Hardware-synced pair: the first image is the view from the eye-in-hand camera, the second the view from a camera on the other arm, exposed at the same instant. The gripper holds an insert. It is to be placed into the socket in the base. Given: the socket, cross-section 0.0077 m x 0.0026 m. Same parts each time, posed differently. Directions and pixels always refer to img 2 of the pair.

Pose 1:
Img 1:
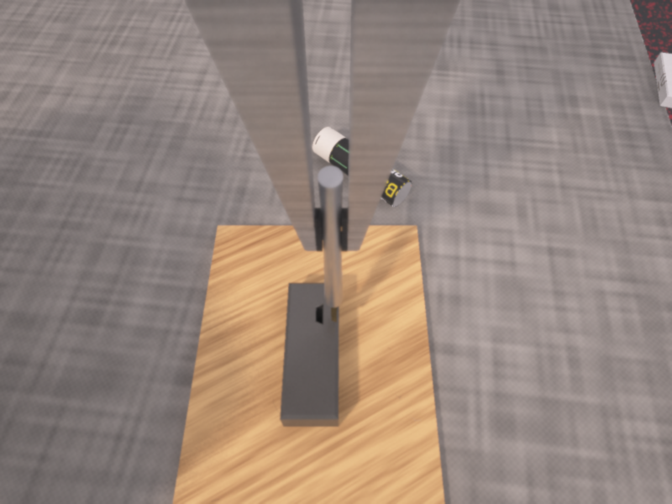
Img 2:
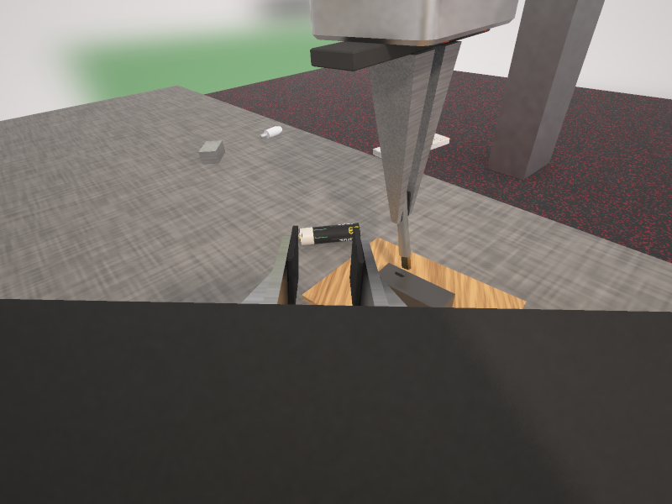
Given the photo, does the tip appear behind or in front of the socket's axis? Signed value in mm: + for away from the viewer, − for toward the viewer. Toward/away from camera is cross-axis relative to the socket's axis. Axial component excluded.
4
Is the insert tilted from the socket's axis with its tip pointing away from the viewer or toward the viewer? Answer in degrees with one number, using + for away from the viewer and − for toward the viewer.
-4
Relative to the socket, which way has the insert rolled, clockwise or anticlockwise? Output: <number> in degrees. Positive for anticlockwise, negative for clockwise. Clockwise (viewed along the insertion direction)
0
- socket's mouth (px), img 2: (399, 274)

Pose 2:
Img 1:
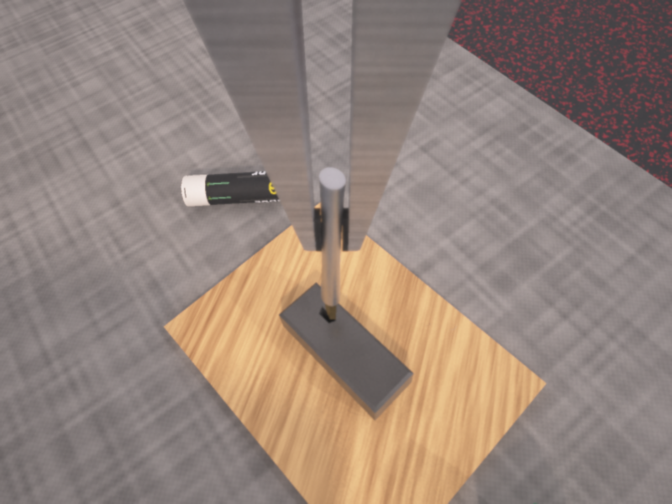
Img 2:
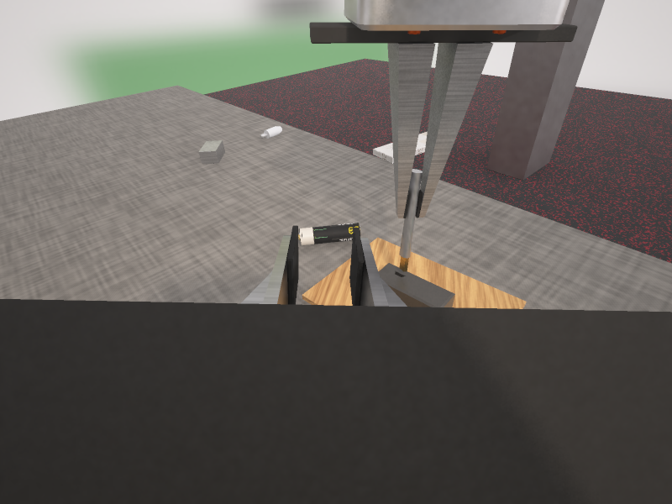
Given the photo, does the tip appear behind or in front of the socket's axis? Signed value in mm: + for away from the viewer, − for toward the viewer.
0
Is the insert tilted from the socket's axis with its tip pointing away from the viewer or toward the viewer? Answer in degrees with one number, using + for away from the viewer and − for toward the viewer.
-9
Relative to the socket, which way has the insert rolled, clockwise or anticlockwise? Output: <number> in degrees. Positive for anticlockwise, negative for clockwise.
-24
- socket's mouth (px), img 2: (399, 274)

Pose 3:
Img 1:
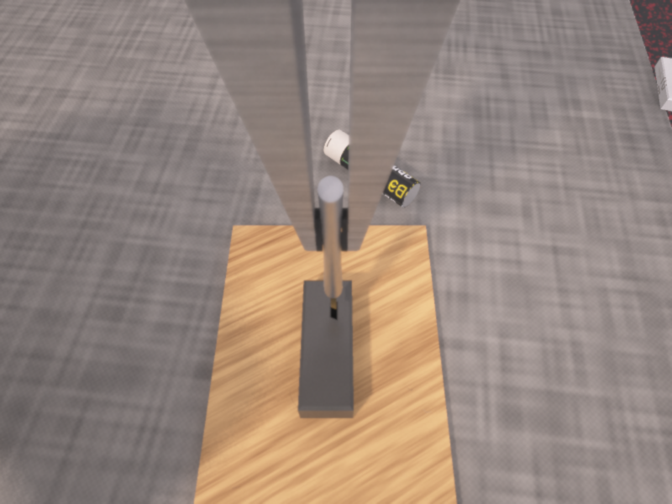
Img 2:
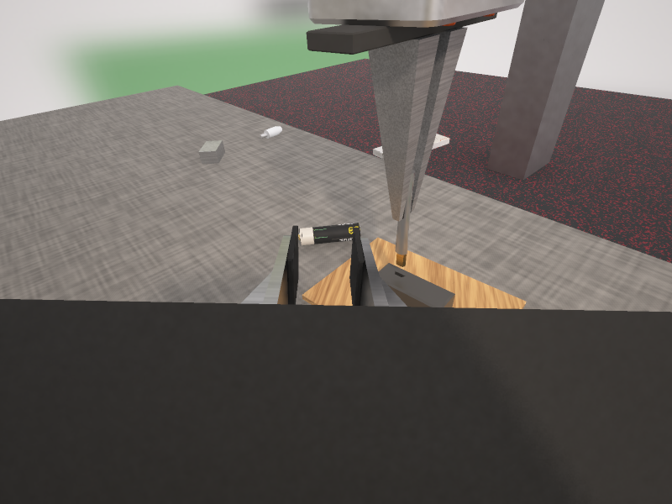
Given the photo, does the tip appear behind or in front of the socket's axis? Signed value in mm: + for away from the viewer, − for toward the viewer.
0
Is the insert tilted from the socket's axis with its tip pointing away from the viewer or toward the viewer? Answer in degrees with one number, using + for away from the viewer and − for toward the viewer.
0
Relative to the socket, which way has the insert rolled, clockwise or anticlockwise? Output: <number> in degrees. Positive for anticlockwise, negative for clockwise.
0
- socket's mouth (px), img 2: (399, 274)

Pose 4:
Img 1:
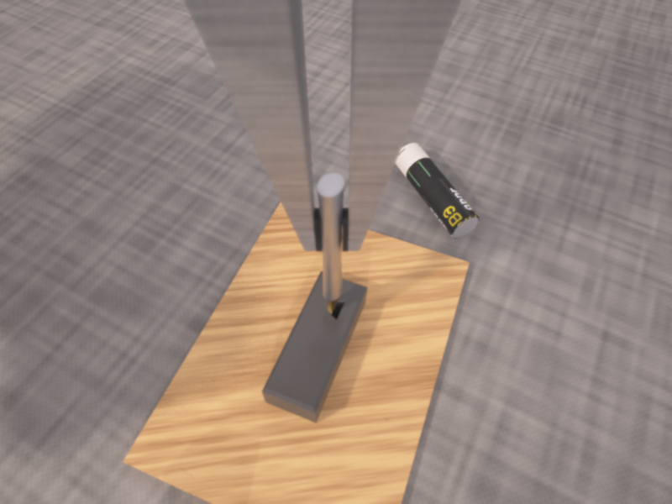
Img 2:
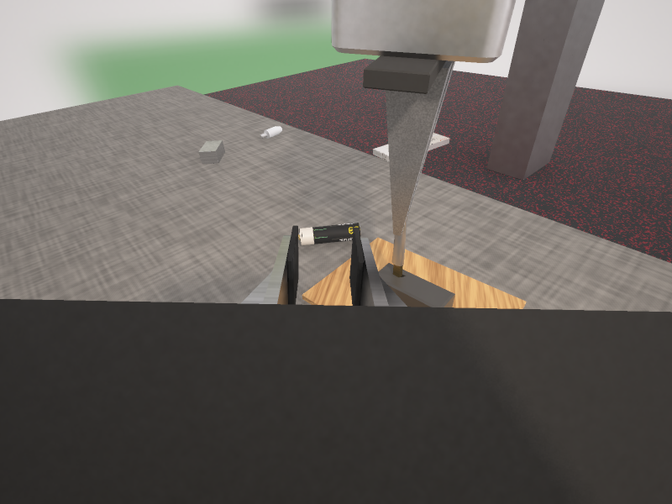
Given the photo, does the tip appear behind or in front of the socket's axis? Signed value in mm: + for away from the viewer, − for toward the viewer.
-1
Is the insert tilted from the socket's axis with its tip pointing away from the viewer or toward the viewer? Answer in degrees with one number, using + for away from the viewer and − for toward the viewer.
1
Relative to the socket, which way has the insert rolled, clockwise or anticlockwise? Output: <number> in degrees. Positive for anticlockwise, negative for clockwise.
-2
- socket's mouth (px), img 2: (399, 274)
